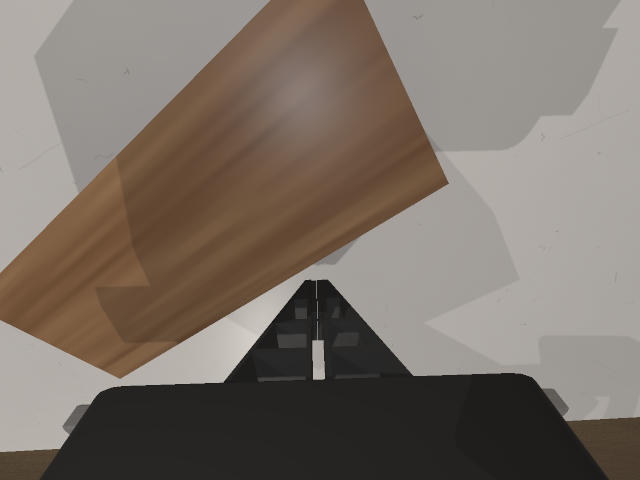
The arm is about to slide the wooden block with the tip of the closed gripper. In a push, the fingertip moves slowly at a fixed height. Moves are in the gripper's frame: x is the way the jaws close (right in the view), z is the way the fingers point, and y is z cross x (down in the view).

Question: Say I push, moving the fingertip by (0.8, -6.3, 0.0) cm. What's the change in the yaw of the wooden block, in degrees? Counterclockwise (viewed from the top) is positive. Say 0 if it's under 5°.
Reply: 25

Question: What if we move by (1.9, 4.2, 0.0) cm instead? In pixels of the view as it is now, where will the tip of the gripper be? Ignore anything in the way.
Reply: (353, 349)

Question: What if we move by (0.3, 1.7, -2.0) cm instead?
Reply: (326, 354)

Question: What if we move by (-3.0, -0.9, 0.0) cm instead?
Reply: (249, 280)
